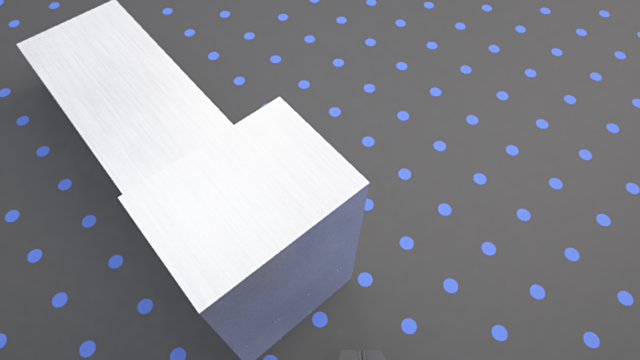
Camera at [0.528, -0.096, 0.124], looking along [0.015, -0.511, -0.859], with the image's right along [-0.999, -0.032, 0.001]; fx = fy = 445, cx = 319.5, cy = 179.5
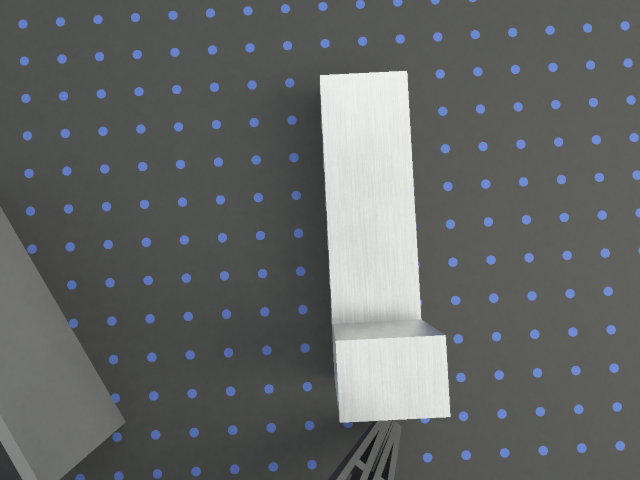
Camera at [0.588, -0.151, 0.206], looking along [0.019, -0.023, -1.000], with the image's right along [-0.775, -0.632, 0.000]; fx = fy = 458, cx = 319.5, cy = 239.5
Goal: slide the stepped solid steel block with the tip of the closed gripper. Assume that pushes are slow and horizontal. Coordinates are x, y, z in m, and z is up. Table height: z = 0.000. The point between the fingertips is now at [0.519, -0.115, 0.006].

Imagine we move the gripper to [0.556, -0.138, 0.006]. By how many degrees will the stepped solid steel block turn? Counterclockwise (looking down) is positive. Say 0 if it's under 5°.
-8

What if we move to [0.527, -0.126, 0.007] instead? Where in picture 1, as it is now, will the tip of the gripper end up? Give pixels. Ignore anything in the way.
[328, 309]
